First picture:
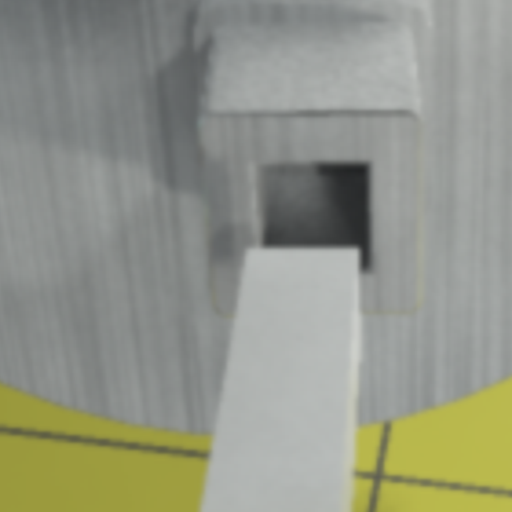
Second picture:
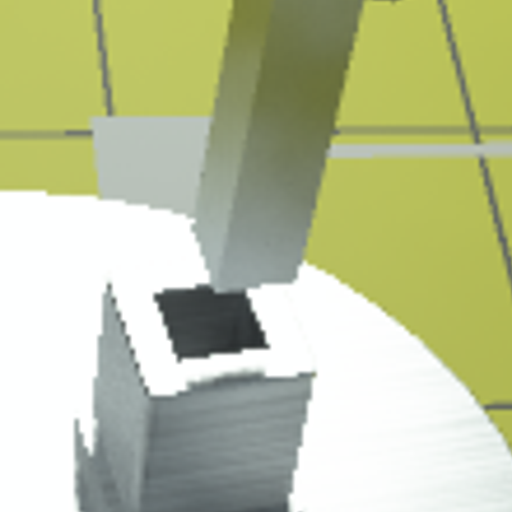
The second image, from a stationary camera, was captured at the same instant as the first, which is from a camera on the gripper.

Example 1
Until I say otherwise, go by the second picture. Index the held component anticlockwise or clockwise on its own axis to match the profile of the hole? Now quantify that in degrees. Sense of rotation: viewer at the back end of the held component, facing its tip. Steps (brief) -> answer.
Across its tip, its midline runs from [206, 264] to [279, 254]
Matched to the hole, that would run from [206, 264] to [279, 254]
So it's rolled about 0°
Answer: 0 degrees
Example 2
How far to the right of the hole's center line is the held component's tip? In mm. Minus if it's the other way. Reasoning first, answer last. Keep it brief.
Tip at [243, 259], hole at [210, 319]
Gap along the axis ≈ 10.5 mm
Pushed straight in, it lands at [233, 321]
Its miss has a component of 22.8 px to the right
Scale that way ≈ 8.52 px/mm
Offset = 22.8 / 8.52 = 2.7 mm
Answer: 2.7
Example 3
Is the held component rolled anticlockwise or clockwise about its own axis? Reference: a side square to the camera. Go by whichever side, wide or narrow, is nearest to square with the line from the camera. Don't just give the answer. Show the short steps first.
Across its tip, its midline runs from [206, 264] to [279, 254]
Square to the camera, that would run from [205, 251] to [281, 266]
So it's rolled about 25° anticlockwise
Answer: anticlockwise
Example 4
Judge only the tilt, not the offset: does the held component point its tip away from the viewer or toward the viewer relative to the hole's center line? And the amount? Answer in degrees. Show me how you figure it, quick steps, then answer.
If it were straight, the held component would be seen about 45° from end-on
It's seen about 43° from end-on
Its back end leans 45 - 43 = 2° toward the viewer, so its tip points away from the viewer
Answer: away, 2 degrees
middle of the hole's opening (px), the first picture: [313, 219]
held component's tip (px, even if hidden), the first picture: [305, 295]
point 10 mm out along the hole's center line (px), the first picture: [312, 266]
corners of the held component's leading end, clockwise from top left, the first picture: [254, 250], [352, 250], [354, 337], [260, 337]
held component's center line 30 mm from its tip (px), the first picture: [284, 480]
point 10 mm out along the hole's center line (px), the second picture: [219, 260]
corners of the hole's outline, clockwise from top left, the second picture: [153, 293], [241, 280], [267, 346], [178, 360]
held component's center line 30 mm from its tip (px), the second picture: [283, 68]
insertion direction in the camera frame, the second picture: [-0.04, 0.65, 0.76]
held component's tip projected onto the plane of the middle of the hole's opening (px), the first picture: [307, 244]
